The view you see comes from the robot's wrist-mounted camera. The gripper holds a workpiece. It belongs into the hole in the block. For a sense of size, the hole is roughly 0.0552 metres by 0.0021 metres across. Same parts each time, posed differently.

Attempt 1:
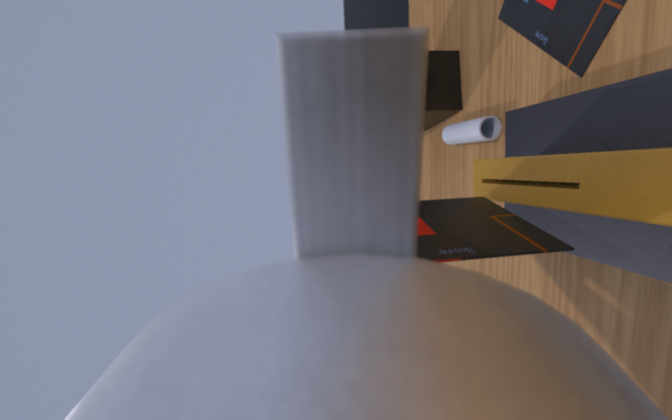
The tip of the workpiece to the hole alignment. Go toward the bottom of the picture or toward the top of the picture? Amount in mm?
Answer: Up, 14.1 mm
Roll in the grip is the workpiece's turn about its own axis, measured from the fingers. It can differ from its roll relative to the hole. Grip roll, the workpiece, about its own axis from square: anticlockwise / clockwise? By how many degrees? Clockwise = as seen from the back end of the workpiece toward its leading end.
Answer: 0°
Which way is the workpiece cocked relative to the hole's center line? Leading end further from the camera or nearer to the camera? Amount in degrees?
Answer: 0°
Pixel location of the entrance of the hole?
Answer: (521, 182)
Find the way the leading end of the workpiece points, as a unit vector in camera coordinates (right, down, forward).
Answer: [0.99, -0.07, 0.14]

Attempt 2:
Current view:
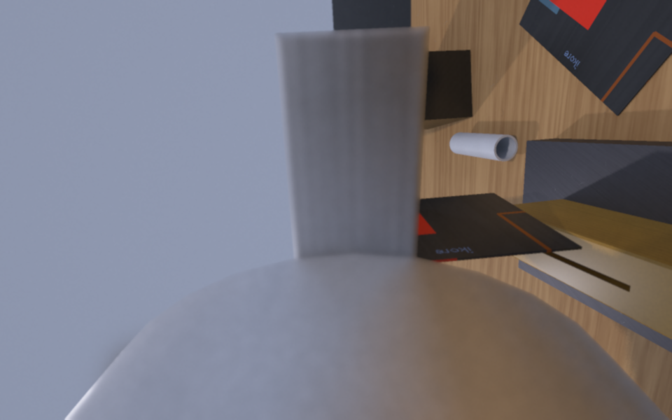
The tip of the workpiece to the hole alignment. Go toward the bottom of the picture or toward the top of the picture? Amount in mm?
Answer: Down, 15.8 mm
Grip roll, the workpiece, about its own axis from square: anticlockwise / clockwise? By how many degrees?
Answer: 0°
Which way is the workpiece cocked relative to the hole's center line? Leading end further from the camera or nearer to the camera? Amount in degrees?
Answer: Nearer, 6°
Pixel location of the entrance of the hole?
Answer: (554, 255)
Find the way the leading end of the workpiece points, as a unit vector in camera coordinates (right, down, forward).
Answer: [1.00, -0.08, 0.05]

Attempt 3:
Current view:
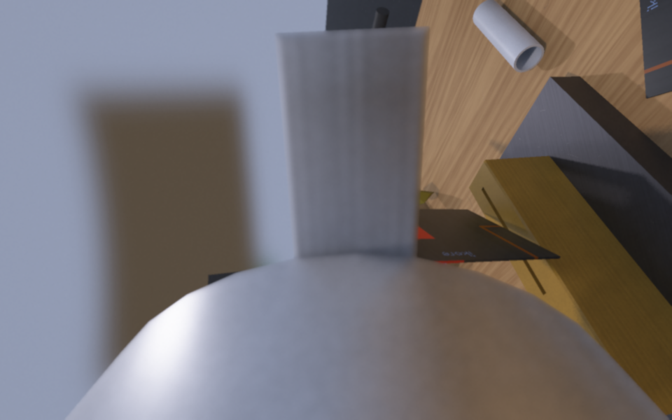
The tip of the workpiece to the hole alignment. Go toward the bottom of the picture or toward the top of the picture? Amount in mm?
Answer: Down, 2.5 mm
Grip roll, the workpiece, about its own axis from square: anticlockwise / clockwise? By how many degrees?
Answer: Anticlockwise, 2°
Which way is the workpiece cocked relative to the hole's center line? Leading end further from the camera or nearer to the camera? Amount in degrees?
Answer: Further, 6°
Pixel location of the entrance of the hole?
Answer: (510, 235)
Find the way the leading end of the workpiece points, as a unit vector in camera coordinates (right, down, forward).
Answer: [0.96, 0.00, 0.27]

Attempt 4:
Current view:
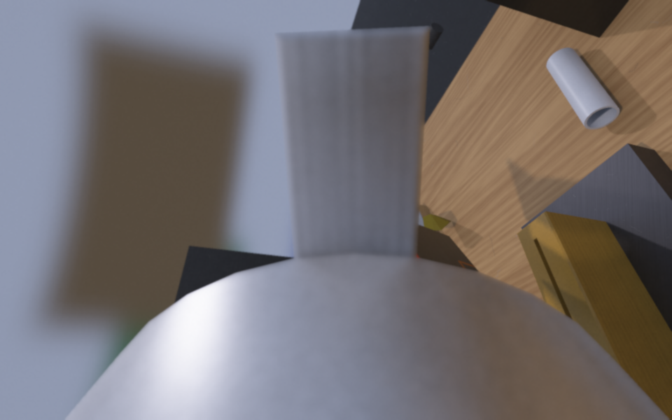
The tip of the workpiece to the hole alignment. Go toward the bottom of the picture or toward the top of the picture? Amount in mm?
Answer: Down, 6.2 mm
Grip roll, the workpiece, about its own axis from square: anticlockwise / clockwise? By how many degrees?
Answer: Clockwise, 14°
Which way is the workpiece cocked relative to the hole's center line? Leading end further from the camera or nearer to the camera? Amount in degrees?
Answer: Further, 14°
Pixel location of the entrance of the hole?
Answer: (559, 295)
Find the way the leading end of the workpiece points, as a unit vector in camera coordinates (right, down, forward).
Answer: [0.85, 0.30, 0.43]

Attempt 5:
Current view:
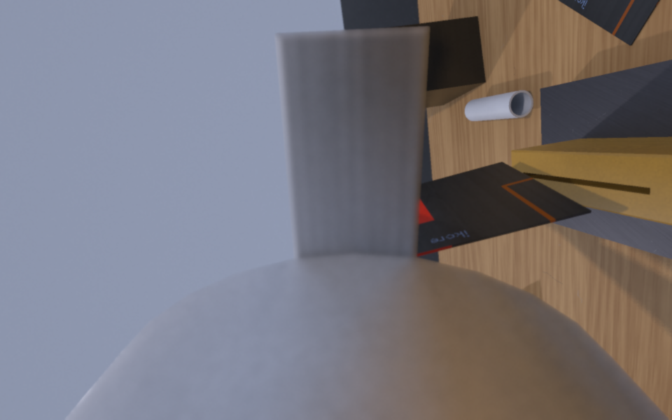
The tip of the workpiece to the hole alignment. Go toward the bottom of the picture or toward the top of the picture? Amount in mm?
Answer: Down, 1.9 mm
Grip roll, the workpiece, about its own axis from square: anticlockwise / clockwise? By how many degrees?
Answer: Clockwise, 2°
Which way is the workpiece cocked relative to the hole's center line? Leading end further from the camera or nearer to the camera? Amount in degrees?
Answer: Nearer, 11°
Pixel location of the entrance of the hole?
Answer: (573, 181)
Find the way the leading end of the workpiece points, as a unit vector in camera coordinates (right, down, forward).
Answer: [0.96, -0.26, -0.09]

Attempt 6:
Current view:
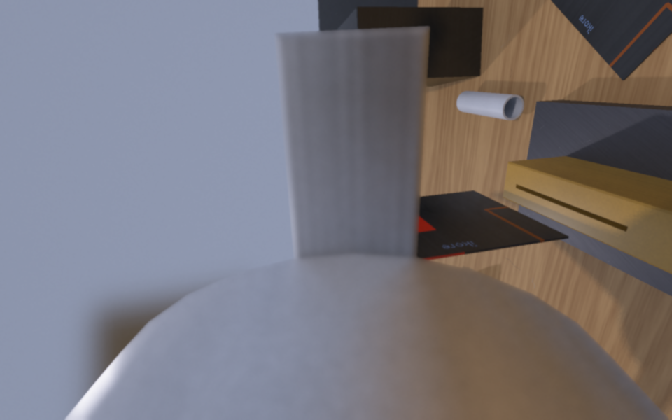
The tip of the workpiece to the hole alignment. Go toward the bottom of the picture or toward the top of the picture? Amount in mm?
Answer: 0.0 mm
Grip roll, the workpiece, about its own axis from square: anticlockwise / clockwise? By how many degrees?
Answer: 0°
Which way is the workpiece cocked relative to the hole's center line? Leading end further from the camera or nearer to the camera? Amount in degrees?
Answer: 0°
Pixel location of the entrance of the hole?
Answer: (562, 203)
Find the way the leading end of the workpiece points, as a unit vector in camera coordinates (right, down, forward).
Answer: [0.97, -0.11, 0.20]

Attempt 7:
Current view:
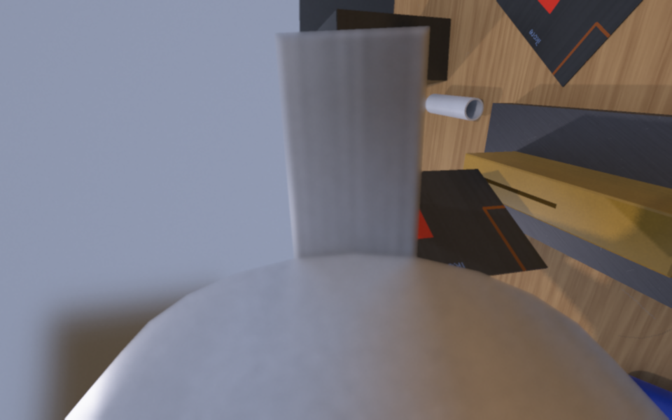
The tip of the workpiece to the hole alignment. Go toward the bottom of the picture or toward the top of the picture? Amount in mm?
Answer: Up, 11.1 mm
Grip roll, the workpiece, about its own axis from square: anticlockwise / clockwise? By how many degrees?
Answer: Clockwise, 29°
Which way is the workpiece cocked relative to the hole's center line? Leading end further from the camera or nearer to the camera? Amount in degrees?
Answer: Nearer, 1°
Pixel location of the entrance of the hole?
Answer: (507, 188)
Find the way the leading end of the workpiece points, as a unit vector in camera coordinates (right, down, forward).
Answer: [0.96, -0.07, 0.25]

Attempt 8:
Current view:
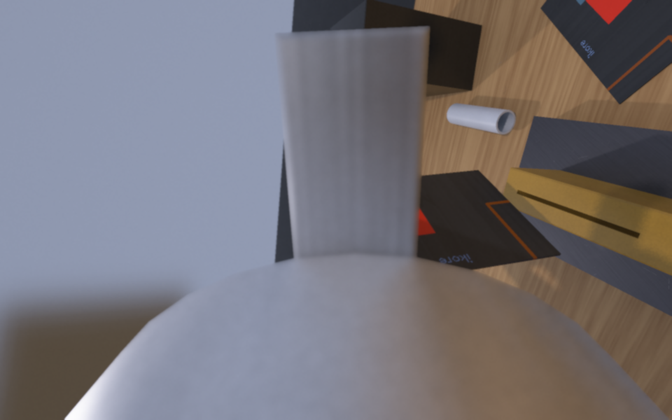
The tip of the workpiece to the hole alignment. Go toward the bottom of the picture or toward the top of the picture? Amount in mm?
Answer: Down, 1.3 mm
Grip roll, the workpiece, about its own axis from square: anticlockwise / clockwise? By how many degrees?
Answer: Clockwise, 19°
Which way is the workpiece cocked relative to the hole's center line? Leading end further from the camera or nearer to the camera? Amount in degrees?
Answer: Nearer, 8°
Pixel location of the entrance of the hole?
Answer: (568, 210)
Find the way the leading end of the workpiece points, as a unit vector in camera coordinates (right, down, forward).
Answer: [0.97, -0.11, 0.20]
